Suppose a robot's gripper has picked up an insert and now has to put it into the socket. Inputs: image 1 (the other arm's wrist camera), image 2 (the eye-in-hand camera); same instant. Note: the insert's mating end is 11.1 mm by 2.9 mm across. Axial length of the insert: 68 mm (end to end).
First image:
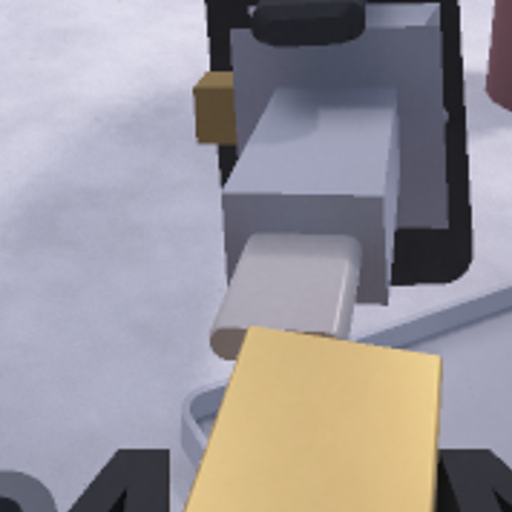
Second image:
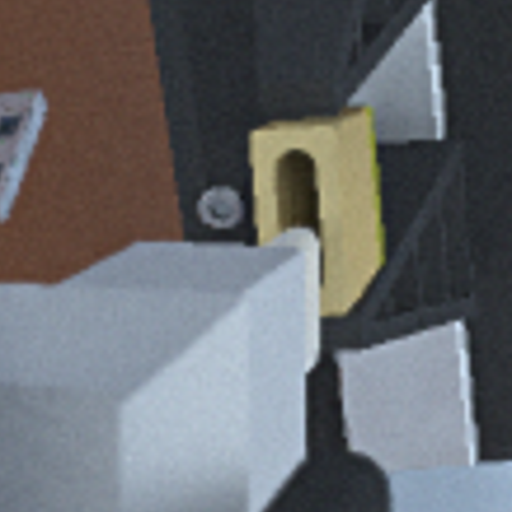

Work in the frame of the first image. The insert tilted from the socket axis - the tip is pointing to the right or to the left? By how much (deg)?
right, 1°
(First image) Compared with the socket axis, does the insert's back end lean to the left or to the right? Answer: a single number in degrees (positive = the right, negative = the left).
-1
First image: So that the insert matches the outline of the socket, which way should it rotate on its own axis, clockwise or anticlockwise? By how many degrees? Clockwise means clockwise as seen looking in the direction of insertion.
anticlockwise, 5°
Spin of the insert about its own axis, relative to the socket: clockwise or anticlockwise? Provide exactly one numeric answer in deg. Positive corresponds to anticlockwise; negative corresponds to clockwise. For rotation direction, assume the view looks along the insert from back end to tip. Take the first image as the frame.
-5
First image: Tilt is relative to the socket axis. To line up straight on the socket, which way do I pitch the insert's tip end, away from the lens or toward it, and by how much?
Away from the lens, 7°
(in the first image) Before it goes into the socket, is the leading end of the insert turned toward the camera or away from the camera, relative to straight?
toward
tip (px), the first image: x=275, y=346
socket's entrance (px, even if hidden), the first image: x=341, y=377
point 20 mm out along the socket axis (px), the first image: x=369, y=235
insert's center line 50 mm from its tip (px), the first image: x=335, y=137
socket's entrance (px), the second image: x=299, y=222
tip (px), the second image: x=300, y=297
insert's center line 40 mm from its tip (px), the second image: x=80, y=475
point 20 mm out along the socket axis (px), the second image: x=246, y=267
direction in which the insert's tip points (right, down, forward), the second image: [0.09, -0.09, 0.99]
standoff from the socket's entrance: 2 mm
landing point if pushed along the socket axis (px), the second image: x=305, y=292
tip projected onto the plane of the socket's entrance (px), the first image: x=270, y=364
